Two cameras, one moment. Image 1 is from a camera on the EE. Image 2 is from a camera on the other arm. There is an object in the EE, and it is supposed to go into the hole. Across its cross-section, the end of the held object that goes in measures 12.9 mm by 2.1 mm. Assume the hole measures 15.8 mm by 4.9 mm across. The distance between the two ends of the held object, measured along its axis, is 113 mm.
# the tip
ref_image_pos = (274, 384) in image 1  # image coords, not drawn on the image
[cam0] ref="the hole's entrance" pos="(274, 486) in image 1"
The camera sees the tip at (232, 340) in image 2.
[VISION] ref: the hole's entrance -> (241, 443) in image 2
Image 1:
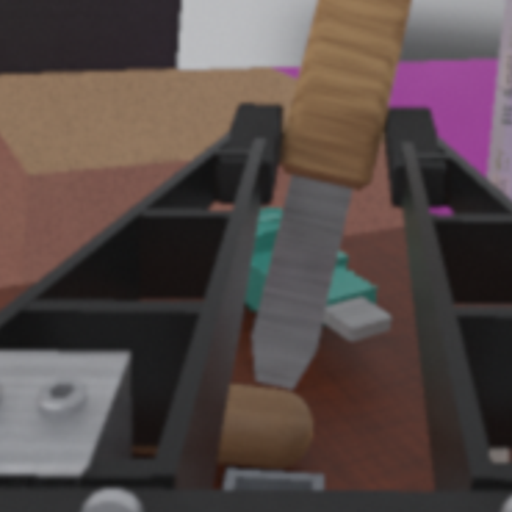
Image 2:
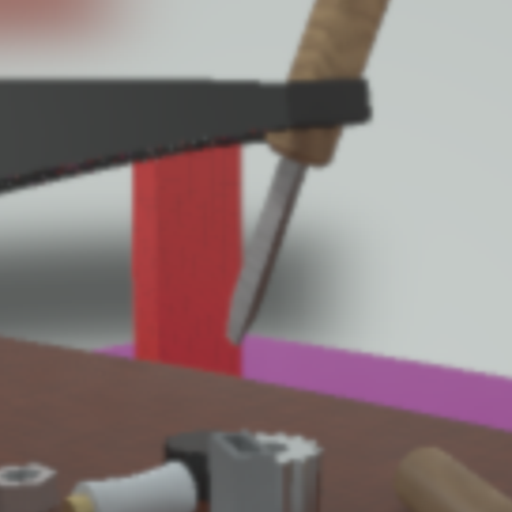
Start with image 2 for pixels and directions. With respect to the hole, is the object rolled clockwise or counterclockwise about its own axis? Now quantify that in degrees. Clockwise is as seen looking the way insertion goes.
1° clockwise
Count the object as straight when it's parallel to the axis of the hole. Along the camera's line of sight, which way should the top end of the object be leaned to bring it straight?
Away from the camera
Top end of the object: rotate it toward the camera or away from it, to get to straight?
Away
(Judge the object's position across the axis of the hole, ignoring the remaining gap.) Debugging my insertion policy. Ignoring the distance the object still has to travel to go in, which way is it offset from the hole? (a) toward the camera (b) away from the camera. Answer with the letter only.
b
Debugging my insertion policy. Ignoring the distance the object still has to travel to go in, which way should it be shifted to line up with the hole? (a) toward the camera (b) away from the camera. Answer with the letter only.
a
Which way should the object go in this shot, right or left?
It should go right.
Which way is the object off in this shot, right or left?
It's off to the left.
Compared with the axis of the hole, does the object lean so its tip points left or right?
left
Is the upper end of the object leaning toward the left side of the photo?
No
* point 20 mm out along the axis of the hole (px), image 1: (281, 391)
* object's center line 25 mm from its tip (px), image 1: (304, 255)
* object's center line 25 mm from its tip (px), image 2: (270, 229)
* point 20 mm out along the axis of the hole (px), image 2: (241, 352)
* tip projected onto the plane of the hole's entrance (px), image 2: (233, 442)
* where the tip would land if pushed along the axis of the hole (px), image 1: (265, 490)
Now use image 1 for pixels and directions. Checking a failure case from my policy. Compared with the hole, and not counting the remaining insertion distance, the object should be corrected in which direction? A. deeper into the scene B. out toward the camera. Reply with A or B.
A
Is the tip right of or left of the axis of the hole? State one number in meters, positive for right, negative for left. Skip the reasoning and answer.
-0.0016
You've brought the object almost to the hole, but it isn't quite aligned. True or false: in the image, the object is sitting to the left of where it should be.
True
